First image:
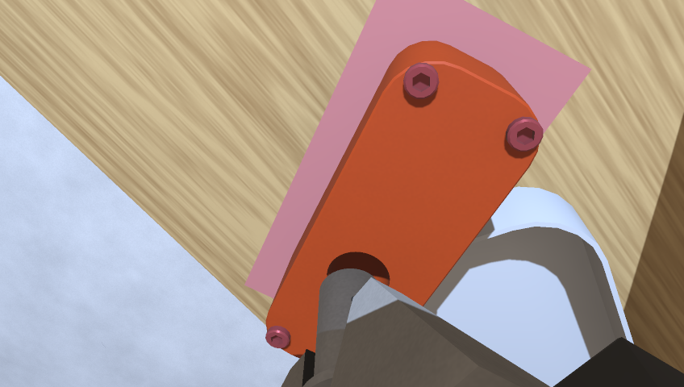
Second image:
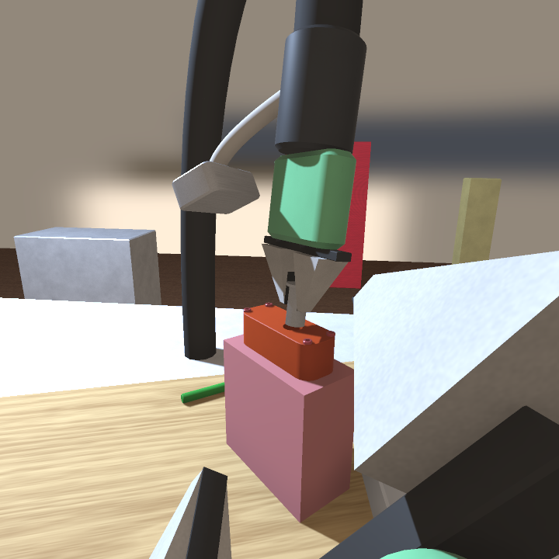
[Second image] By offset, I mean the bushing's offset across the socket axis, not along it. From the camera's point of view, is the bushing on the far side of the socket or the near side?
The near side
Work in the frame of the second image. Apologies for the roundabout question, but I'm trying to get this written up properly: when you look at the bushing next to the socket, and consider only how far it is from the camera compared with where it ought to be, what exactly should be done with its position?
Move it farther from the camera
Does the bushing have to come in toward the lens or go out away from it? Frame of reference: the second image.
out
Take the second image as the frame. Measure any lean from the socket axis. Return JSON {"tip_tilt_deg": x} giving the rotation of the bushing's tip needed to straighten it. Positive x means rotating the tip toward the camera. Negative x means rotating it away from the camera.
{"tip_tilt_deg": -6.5}
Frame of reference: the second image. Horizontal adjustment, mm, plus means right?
-1.5 mm
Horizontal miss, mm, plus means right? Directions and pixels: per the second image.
1.5 mm
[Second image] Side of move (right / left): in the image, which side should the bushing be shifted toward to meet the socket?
Left
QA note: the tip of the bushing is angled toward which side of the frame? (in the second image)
Left
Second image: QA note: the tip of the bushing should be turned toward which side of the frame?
Right
